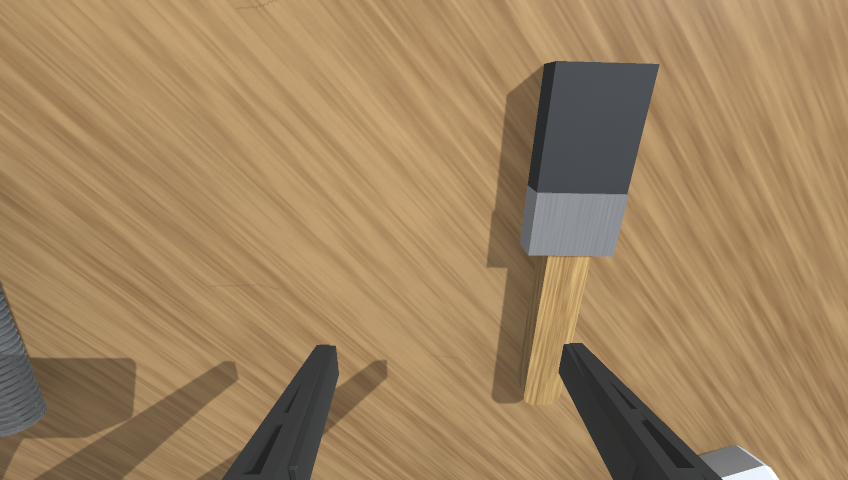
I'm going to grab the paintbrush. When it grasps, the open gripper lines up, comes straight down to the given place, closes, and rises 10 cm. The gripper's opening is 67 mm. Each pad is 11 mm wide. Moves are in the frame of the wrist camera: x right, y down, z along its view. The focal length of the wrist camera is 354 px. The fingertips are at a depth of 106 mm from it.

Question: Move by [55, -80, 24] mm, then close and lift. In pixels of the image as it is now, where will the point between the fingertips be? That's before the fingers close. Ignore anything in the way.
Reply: [594, 120]

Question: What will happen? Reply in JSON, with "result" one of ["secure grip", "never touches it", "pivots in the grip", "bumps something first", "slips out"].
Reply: {"result": "secure grip"}
